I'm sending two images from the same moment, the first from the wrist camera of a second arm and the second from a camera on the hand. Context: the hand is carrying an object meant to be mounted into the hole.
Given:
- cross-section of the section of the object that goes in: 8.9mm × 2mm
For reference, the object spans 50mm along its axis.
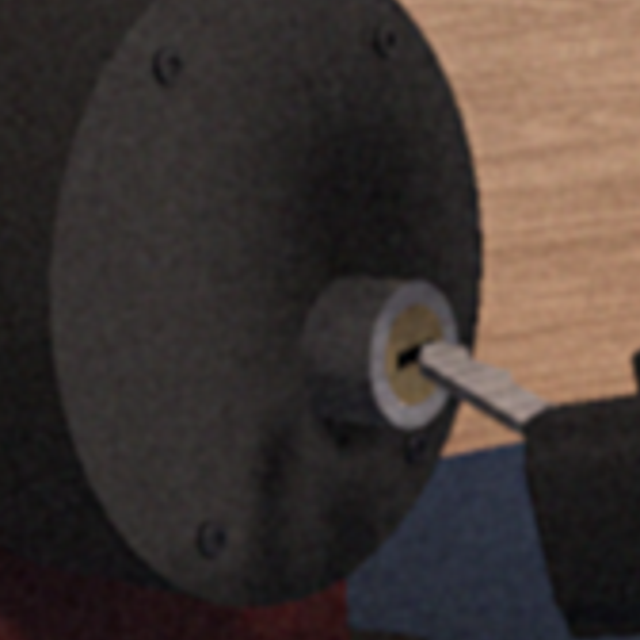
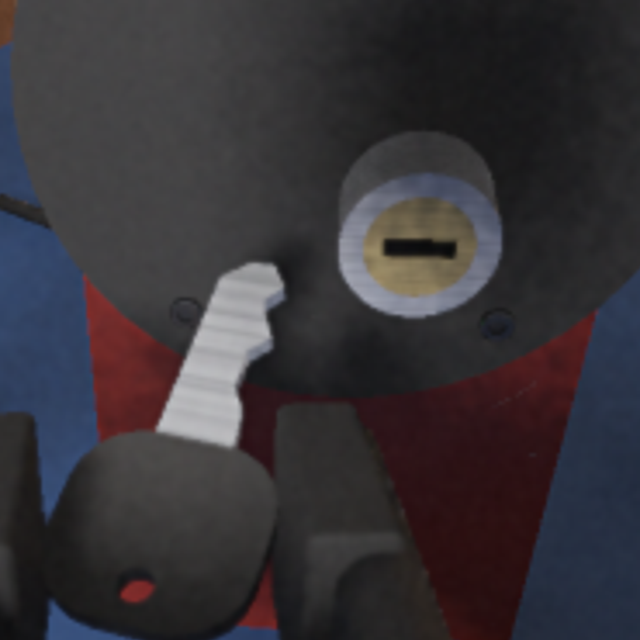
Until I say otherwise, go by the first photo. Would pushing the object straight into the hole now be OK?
No. Swing the object's back end 19.1° toward the top of the picture and 8.5° away from the viewer, pivoting on its leading end. Move the object 0.7 mm toward the bottom of the picture and 20.7 mm away from the viewer. Then guide it straight in.
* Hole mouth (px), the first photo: (415, 354)
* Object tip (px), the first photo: (430, 351)
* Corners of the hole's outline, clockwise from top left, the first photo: (394, 352), (433, 338), (435, 356), (396, 371)
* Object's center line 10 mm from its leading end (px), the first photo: (481, 381)
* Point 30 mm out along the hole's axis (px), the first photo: (593, 370)
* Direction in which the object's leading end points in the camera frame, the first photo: [-0.64, -0.34, 0.69]
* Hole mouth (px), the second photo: (419, 248)
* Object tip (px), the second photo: (264, 270)
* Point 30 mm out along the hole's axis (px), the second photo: (429, 380)
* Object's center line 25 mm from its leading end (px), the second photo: (199, 432)
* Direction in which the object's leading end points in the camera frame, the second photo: [0.33, -0.82, 0.47]
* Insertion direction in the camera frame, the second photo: [0.14, -0.67, 0.73]
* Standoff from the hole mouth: 17.4 mm
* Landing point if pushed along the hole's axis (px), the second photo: (272, 202)
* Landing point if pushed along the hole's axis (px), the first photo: (327, 341)

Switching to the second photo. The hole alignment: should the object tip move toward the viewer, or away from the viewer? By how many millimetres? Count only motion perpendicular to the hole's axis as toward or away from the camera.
Away, 7.4 mm

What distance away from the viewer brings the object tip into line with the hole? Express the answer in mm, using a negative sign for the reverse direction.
+7.4
